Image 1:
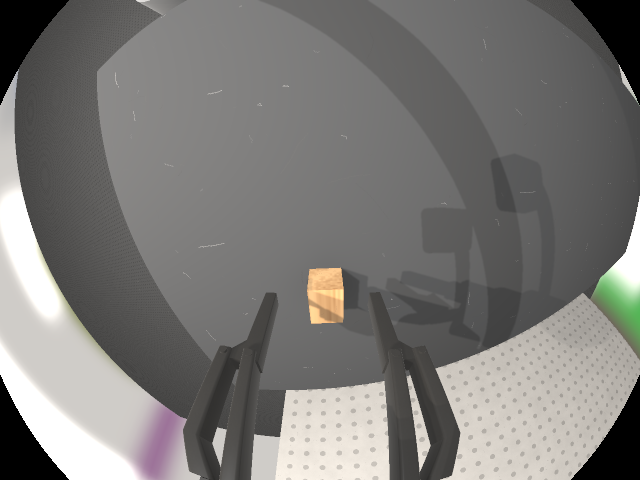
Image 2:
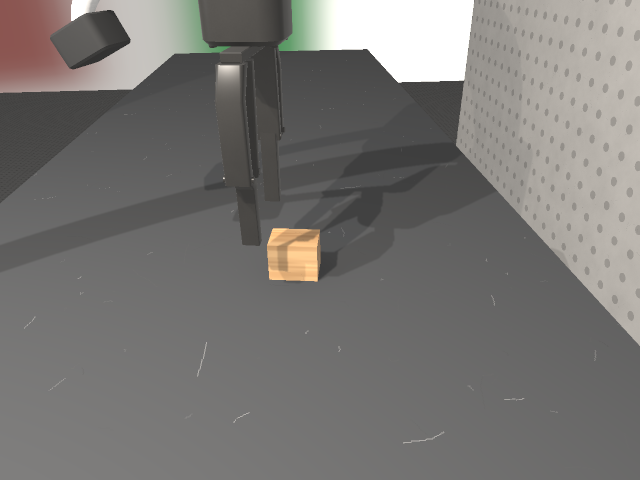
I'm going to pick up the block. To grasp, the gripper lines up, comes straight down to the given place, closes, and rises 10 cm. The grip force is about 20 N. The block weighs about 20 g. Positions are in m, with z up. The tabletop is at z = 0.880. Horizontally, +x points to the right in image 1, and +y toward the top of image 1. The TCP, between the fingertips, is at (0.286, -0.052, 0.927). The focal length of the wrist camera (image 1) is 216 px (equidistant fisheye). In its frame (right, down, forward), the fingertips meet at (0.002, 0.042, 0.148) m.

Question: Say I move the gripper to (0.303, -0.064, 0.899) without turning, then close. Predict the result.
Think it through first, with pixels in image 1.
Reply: Open fingertips: (304, 289) and (380, 287)
Their height above the table: 0.019 m
Way in: clear.
The fingers overlap it by 0.012 m from their tips.
Width at the pads: 0.029 m
Once gripped, the pads press on it about 5° from head-on.
Weight: about 20 g
Center of mass: (326, 295), 0.010 m horizontally from the middle of where it's gripped
The pads can hold that.
Answer: It's held firmly, and lifts cleanly.

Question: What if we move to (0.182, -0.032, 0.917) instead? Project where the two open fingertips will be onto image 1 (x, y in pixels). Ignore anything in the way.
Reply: (164, 261) and (227, 264)

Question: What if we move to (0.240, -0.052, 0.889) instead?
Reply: (236, 268) and (308, 269)

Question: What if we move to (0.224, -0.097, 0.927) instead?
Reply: (219, 331) and (288, 337)

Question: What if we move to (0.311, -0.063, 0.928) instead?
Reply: (312, 311) and (398, 308)

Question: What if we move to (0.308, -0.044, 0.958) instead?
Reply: (304, 325) and (412, 321)

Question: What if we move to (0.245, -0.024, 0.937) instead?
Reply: (211, 272) and (309, 275)

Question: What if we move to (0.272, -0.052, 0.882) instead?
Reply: (271, 265) and (344, 265)
